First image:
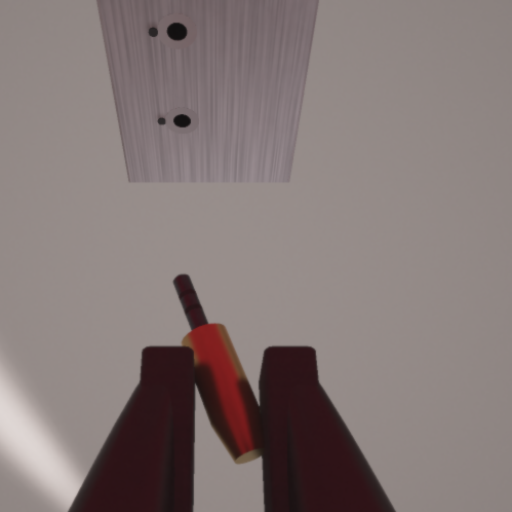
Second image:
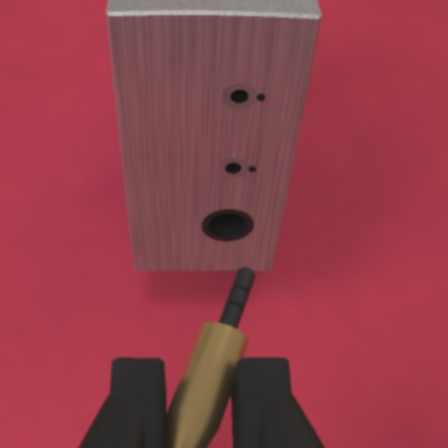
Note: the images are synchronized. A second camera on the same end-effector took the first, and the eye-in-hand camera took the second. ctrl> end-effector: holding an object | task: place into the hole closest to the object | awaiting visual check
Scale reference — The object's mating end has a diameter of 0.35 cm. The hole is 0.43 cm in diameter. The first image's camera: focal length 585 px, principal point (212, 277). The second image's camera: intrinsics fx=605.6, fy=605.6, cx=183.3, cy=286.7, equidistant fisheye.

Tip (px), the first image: (180, 277)
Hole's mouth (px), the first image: (182, 120)
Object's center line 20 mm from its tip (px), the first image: (215, 364)
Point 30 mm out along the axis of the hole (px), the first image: (178, 218)
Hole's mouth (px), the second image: (239, 96)
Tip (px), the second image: (247, 271)
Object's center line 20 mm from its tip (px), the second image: (213, 366)
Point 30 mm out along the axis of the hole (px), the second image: (248, 194)
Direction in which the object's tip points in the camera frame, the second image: [0.34, -0.81, 0.48]
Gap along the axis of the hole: 46.7 mm
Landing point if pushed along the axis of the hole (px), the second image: (234, 103)
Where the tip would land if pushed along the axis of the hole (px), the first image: (186, 113)
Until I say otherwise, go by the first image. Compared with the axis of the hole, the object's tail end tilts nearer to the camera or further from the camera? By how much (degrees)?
3.0 degrees nearer
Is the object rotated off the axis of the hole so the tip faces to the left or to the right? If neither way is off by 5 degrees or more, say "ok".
Left
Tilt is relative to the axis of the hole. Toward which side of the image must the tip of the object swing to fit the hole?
Right
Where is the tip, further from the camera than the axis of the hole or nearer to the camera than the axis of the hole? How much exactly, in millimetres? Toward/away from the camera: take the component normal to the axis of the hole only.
2.4 mm nearer
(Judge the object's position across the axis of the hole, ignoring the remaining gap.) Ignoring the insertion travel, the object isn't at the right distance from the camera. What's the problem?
It's too close to the camera.
